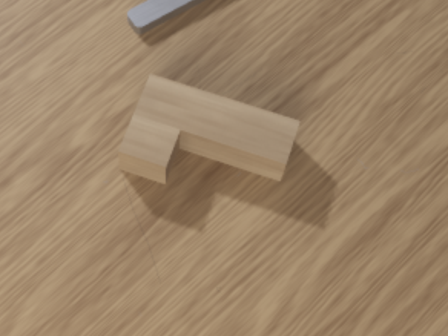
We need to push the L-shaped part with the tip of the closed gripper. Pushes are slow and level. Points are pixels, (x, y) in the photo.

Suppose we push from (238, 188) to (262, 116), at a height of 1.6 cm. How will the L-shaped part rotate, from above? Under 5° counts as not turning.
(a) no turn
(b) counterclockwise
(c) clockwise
b
